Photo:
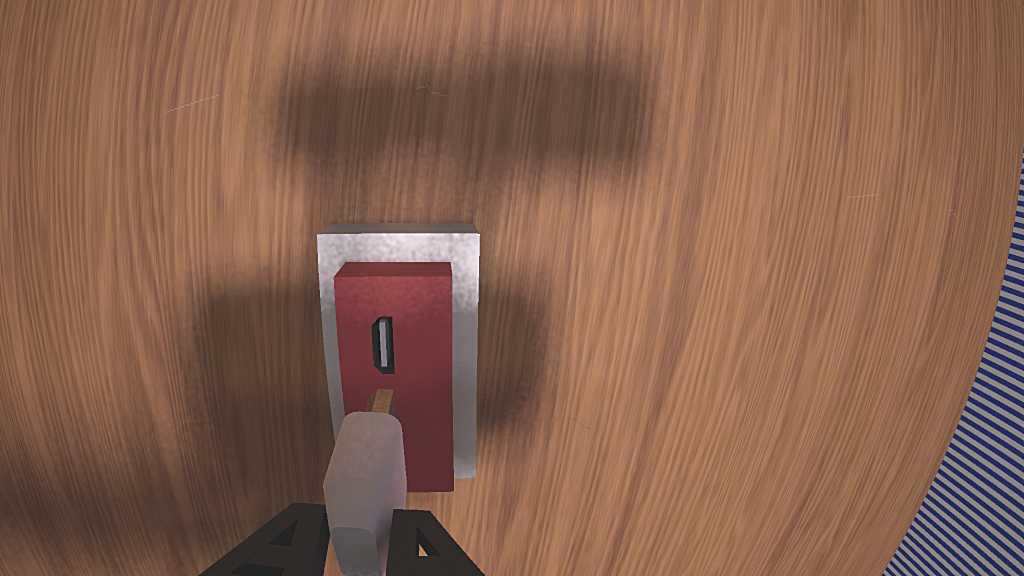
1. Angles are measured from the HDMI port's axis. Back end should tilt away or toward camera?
toward
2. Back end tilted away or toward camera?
away
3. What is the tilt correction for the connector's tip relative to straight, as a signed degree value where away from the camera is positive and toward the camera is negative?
+8°
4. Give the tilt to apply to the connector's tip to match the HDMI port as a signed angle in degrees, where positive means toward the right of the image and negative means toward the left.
-2°
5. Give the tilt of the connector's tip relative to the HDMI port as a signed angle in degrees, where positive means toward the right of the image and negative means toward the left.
+2°
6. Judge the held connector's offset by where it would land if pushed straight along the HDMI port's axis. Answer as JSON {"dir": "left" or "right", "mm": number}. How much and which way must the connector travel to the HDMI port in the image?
{"dir": "left", "mm": 3.3}
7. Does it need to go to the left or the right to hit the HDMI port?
left
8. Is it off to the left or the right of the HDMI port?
right
